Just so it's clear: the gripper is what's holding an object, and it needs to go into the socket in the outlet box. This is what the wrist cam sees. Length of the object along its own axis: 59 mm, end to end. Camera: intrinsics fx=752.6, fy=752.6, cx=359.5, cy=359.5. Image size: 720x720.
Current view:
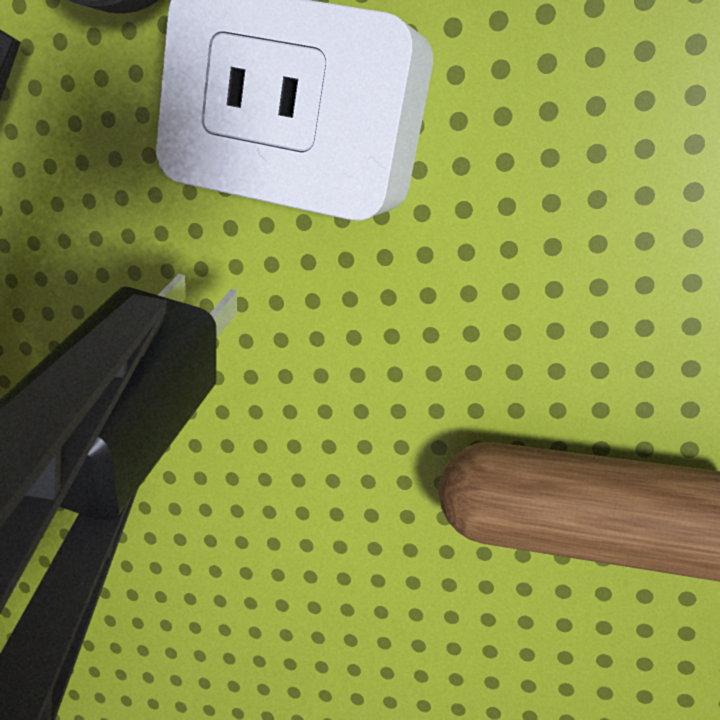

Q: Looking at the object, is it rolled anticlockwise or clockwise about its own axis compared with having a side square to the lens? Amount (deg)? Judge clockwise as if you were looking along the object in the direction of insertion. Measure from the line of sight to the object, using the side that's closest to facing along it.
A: 32.9° anticlockwise
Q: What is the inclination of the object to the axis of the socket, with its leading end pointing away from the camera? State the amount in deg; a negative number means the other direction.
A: -6.9
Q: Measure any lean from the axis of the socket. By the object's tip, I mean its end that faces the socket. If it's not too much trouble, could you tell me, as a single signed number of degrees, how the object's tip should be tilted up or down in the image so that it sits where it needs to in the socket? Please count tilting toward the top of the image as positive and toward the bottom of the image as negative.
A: -19.5°
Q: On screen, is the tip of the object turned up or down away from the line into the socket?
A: up
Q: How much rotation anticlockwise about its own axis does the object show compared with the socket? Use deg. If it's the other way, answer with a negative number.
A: -2.8
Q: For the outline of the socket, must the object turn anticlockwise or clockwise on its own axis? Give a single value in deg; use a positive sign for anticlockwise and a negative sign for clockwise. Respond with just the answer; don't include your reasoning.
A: 2.8
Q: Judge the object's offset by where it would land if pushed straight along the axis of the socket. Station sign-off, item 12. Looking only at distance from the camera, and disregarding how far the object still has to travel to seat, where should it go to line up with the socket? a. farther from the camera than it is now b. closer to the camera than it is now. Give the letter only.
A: b
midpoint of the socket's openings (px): [261, 92]
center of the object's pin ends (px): [208, 292]
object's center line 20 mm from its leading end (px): [164, 342]
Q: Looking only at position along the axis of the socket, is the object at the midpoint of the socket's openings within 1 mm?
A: no
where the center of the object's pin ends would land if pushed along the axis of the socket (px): [236, 281]
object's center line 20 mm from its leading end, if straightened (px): [164, 311]
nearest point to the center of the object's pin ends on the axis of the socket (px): [234, 87]
